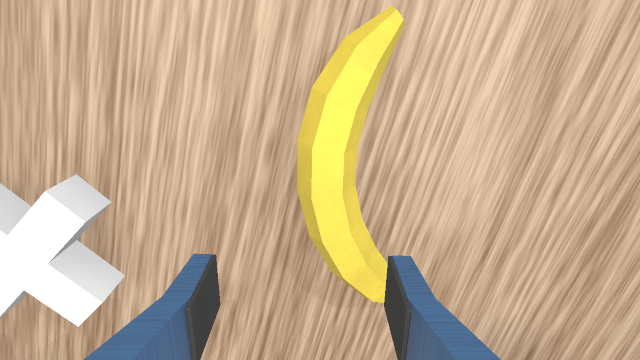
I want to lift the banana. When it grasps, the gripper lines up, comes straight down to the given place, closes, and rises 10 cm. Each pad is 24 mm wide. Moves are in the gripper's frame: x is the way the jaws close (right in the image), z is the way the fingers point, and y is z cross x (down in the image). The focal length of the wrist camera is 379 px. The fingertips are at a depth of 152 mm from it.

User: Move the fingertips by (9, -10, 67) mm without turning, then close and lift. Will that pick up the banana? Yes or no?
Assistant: No

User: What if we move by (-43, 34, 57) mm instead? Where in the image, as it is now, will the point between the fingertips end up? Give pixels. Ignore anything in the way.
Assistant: (229, 271)

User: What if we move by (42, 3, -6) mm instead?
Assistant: (409, 296)

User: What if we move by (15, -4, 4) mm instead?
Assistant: (339, 265)
